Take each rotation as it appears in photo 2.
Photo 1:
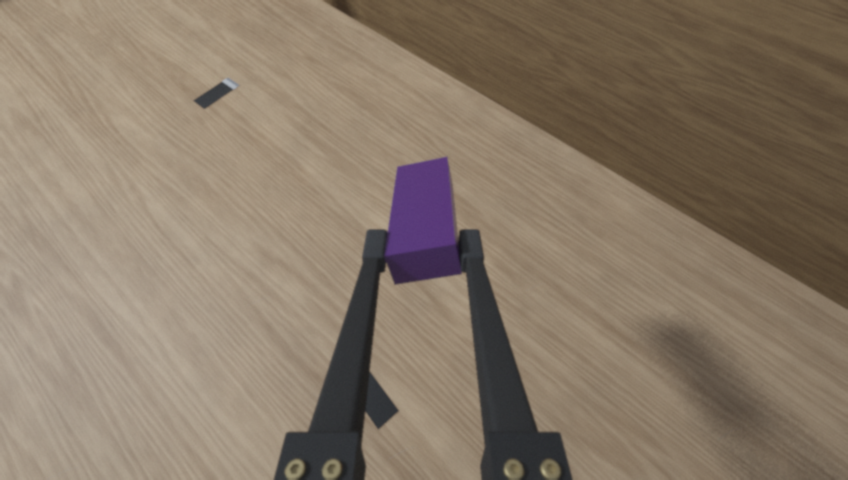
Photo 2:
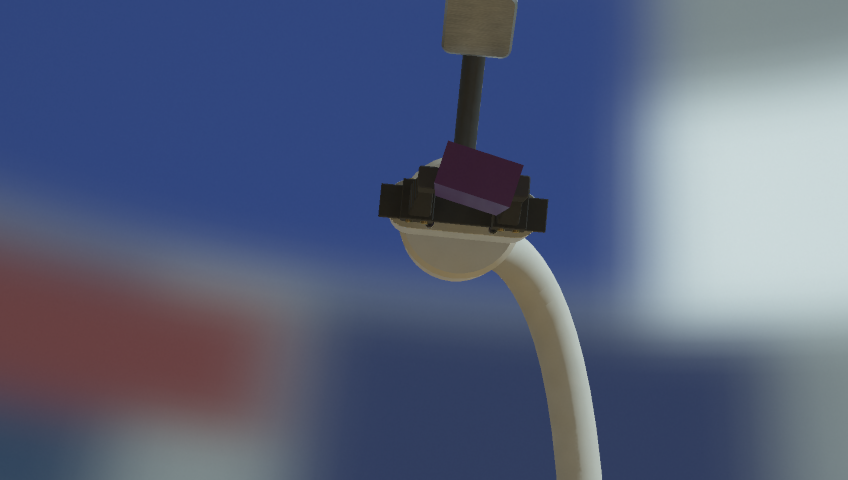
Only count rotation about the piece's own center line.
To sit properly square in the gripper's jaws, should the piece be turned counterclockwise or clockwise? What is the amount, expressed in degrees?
Counterclockwise, 12.7°
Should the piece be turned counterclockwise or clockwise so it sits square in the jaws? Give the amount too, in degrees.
Counterclockwise, 12.7°
